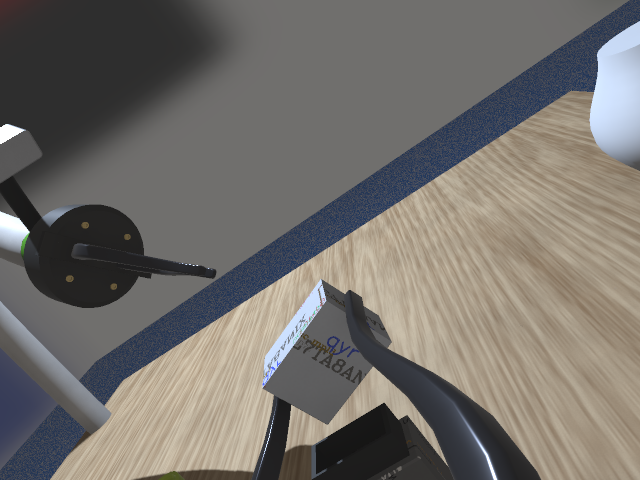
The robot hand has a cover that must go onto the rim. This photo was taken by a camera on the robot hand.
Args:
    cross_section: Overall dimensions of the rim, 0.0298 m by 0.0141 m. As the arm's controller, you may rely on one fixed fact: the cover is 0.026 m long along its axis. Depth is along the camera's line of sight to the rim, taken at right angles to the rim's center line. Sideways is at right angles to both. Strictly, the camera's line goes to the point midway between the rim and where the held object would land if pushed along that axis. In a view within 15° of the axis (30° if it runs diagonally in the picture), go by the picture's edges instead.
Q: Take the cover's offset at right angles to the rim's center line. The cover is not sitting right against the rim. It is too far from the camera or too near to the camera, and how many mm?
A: Too far from the camera, by 12 mm.

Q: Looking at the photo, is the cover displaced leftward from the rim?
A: No

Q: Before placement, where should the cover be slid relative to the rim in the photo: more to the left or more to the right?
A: It should be slid more to the left.

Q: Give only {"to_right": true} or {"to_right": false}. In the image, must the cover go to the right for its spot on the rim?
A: {"to_right": false}

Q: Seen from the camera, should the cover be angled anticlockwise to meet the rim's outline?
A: No

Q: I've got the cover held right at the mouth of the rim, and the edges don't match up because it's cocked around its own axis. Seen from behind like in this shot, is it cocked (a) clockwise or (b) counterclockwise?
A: b

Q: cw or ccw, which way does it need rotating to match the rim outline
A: cw

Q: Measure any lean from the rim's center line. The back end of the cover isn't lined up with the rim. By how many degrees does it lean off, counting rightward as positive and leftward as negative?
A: -19°

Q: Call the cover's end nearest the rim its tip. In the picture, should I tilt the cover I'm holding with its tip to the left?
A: Yes

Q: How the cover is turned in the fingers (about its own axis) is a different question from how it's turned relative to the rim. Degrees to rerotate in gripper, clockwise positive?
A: +7°

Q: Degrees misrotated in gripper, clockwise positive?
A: -7°
